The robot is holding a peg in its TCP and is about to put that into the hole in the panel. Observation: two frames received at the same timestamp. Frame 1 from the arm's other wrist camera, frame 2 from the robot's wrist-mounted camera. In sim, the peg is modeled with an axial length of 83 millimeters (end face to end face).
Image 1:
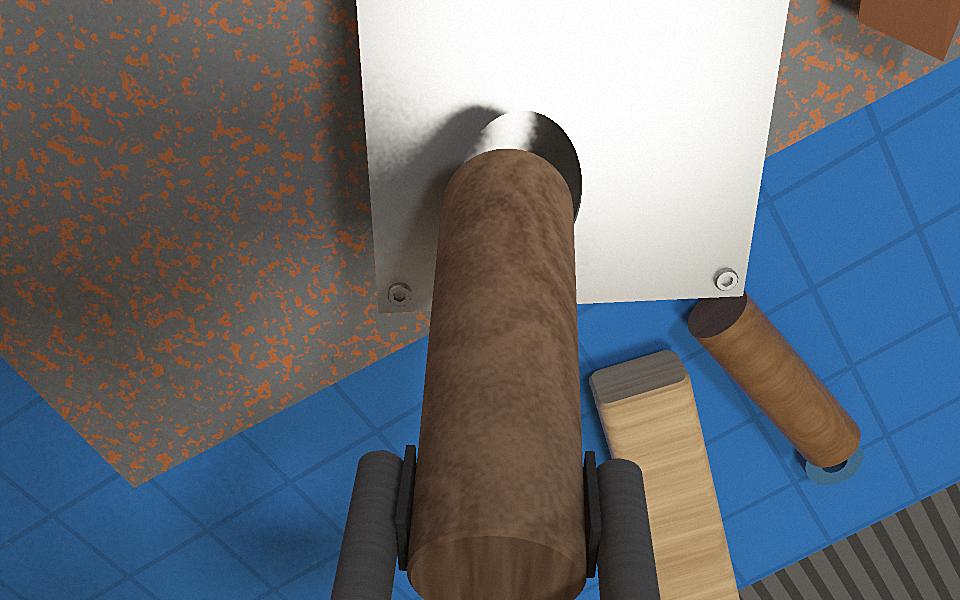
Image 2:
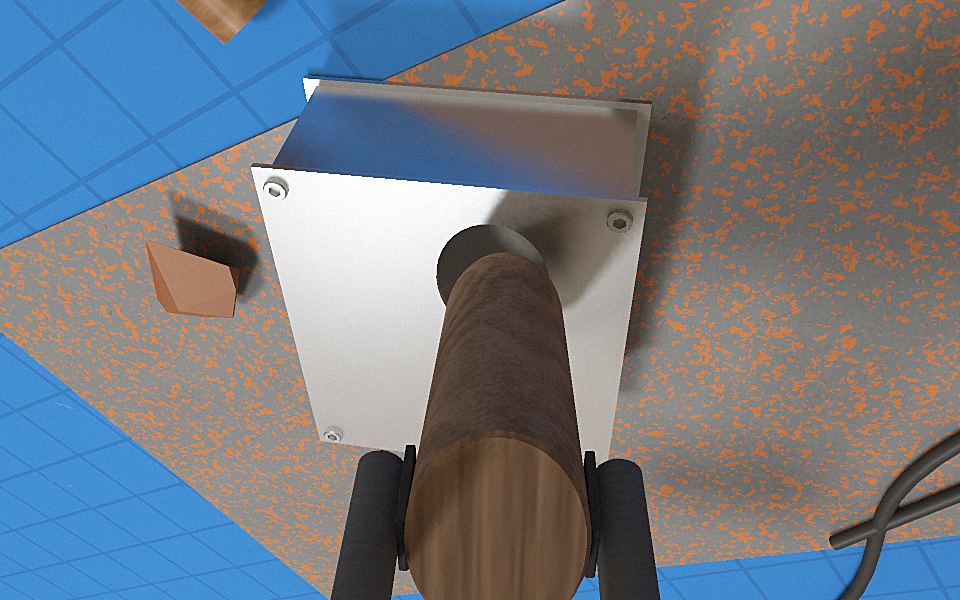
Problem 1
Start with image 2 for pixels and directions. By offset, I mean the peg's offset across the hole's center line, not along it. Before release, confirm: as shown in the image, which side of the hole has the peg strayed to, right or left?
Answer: Right
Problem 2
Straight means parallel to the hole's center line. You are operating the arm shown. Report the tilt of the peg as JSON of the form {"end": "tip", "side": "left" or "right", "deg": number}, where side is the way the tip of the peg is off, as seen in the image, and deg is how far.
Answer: {"end": "tip", "side": "left", "deg": 3.5}
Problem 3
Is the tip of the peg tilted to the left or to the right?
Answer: The tip is tilted to the left.
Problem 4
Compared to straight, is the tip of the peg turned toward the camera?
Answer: No
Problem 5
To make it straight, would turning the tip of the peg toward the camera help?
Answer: Yes
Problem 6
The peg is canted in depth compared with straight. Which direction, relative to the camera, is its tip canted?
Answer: Away from the camera
